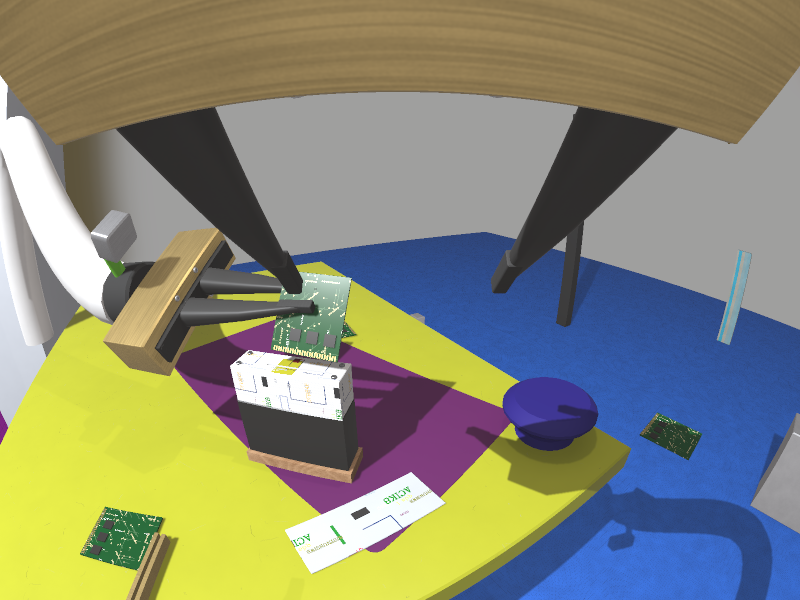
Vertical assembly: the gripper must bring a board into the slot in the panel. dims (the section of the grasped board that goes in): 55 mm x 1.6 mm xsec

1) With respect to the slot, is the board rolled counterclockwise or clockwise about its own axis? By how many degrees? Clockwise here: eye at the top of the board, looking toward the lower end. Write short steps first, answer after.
Across its lower end, its midline runs from (271, 349) to (336, 362)
Matched to the slot, that would run from (271, 349) to (336, 362)
So it's rolled about 0°
So: 0°

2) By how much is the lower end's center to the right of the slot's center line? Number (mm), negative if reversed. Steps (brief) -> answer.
Lower end at (303, 356), slot at (298, 368)
Gap along the axis ≈ 12.3 mm
Pushed straight in, it lands at (304, 370)
Its miss has a component of 6.0 px right
Scale that way ≈ 1.3 px/mm
Offset = 6.0 / 1.3 = 4.6 mm
So: +4.6

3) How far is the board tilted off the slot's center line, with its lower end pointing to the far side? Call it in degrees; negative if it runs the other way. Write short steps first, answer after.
If it were straight, the board would be seen about 62° from end-on
It's seen about 87° from end-on
Its top leans 87 - 62 = 25° to the far side, so its lower end points to the near side
So: -25

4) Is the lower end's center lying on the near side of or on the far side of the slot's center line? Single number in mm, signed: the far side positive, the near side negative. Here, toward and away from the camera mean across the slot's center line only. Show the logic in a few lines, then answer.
Lower end at (303, 356), slot at (298, 368)
Gap along the axis ≈ 12.3 mm
Pushed straight in, it lands at (304, 370)
Its miss has a component of 2.2 px to the near side
Scale that way ≈ 0.65 px/mm
Offset = 2.2 / 0.65 = 3.4 mm
So: -3.4

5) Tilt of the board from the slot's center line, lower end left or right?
Left

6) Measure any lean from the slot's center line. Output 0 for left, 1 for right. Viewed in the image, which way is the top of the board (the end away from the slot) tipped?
1

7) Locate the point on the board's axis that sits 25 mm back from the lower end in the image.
(308, 322)

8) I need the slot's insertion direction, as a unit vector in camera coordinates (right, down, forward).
[0.00, 0.94, 0.34]

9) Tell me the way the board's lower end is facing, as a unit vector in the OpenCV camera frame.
[-0.15, 0.98, -0.14]

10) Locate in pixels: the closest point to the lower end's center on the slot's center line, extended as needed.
(296, 354)
